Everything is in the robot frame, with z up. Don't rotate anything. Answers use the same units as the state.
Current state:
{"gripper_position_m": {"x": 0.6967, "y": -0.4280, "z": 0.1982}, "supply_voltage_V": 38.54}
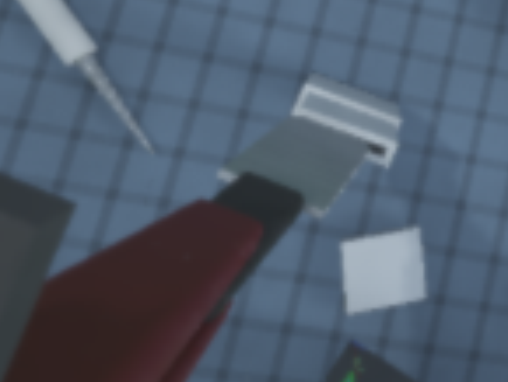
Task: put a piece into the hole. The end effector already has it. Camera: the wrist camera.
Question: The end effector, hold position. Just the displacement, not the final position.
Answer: {"x": 0.0000, "y": 0.0000, "z": 0.0000}
